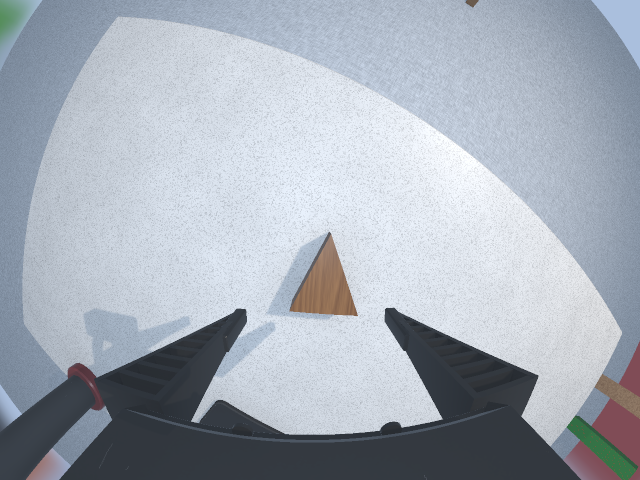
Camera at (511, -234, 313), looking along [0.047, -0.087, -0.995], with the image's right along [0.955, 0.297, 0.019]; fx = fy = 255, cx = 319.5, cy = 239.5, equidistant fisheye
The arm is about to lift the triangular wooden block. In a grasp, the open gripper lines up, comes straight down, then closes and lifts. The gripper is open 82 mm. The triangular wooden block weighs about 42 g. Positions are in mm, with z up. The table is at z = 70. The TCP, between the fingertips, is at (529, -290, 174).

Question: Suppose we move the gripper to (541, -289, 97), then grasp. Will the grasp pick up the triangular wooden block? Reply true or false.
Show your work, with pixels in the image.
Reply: Open fingertips: (282, 285) and (375, 284)
Their height above the table: 27 mm
Way in: clear.
The fingers overlap it by 5 mm from their tips.
Width at the pads: 42 mm
Once gripped, the pads press on it about 25° from head-on.
Weight: about 42 g
Center of mass: (325, 283), 1 mm horizontally from the middle of where it's gripped
The pads can hold that.
Answer: true

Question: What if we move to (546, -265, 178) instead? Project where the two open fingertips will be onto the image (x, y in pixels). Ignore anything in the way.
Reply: (284, 289) and (426, 286)

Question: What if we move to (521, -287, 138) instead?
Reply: (250, 290) and (364, 290)

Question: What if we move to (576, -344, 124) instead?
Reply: (301, 364) and (395, 360)

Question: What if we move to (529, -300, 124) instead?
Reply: (259, 303) and (363, 303)

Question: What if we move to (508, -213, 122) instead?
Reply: (265, 188) and (373, 188)

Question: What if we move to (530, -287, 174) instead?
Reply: (250, 311) and (388, 310)

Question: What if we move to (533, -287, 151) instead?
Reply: (262, 301) and (383, 300)

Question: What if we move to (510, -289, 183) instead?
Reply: (212, 309) and (358, 311)
